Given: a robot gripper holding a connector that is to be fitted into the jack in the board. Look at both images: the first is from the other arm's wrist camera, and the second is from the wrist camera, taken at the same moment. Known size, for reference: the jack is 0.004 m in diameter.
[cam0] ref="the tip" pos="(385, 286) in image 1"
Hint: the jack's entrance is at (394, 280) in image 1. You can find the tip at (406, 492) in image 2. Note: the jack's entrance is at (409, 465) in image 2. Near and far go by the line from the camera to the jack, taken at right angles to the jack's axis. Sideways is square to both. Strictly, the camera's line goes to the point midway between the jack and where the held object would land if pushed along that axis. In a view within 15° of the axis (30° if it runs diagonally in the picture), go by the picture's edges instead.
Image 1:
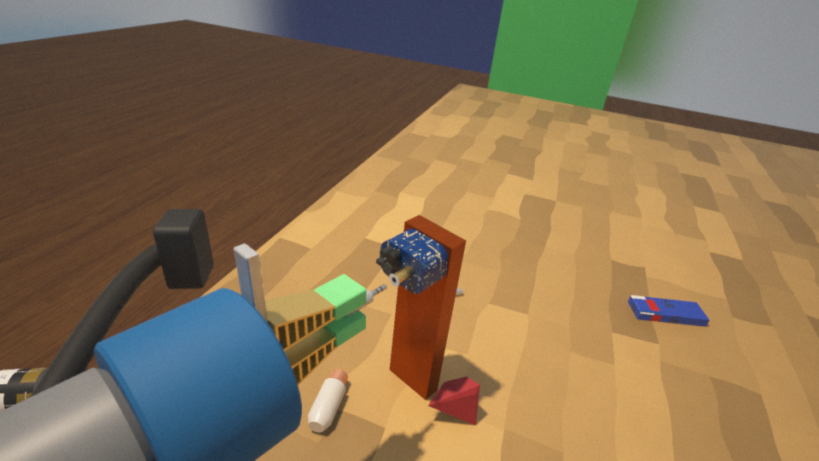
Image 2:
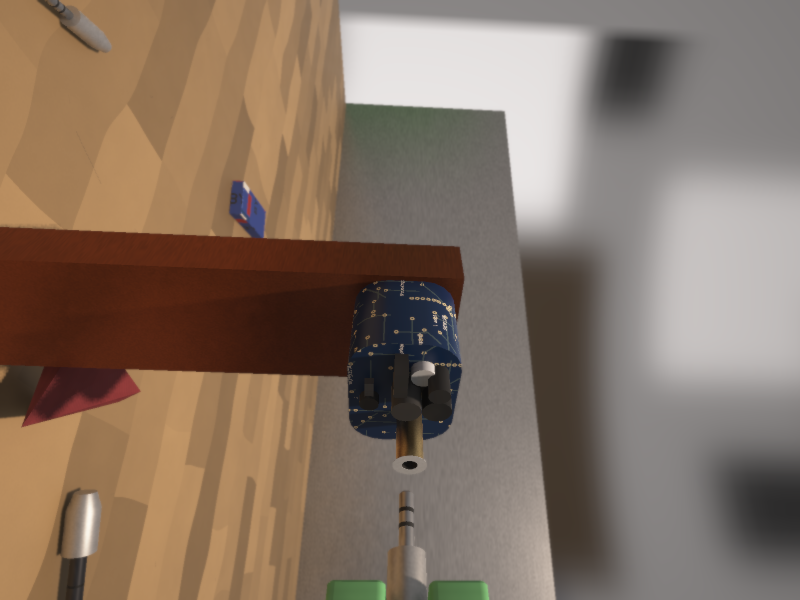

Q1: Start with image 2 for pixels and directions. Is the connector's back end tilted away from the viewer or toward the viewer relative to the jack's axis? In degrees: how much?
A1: 0°
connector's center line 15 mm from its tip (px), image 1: (367, 296)
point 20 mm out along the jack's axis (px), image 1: (370, 293)
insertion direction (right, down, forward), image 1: [0.68, -0.34, 0.65]
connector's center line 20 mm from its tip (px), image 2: (406, 583)
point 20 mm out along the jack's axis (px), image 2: (410, 547)
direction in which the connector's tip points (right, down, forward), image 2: [0.01, -0.65, 0.76]
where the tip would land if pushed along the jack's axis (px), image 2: (406, 464)
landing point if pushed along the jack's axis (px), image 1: (394, 281)
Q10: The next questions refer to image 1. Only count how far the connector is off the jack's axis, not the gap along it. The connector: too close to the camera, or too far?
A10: Too far
